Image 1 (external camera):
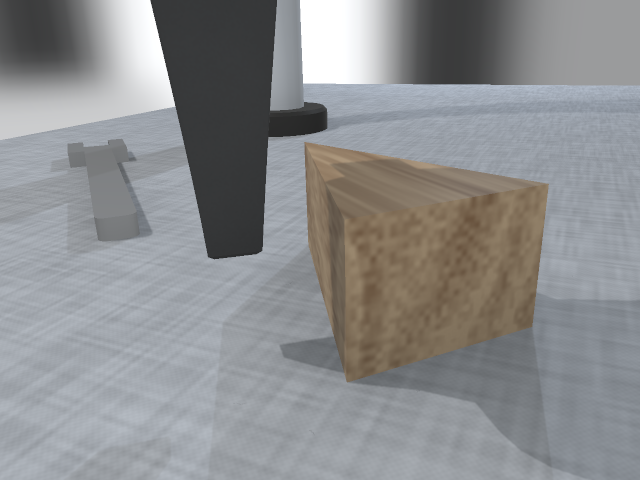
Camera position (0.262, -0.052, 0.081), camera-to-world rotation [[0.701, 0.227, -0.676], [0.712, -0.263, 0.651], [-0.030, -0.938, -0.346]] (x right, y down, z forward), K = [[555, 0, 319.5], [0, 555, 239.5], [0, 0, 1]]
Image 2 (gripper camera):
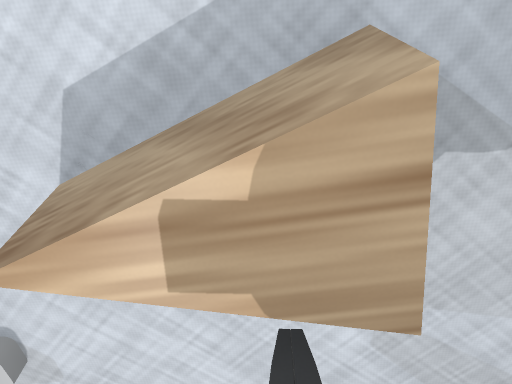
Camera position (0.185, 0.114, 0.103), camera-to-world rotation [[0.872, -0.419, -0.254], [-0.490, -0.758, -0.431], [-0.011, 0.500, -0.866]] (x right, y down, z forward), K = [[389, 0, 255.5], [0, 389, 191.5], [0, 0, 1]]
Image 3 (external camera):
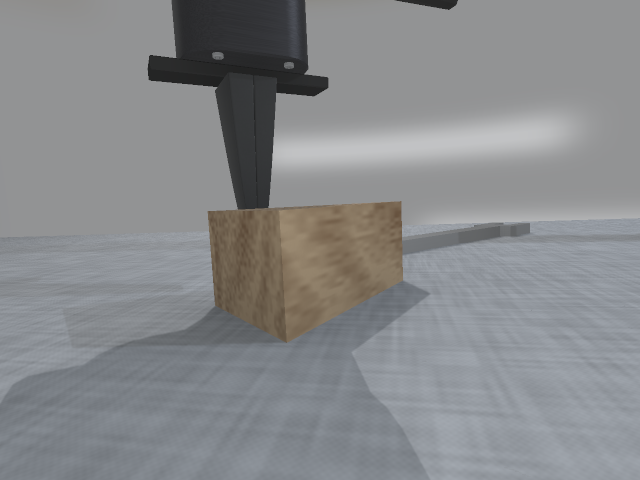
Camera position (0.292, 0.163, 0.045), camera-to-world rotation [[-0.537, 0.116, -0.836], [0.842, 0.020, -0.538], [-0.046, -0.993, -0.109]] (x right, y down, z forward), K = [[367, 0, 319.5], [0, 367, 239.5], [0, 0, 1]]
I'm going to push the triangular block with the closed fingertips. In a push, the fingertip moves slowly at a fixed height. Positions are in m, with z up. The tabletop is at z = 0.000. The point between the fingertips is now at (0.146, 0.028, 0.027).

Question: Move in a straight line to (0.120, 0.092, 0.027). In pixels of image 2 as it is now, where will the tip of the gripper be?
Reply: (64, 217)

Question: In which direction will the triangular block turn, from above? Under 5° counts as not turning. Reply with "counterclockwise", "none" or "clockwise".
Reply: clockwise
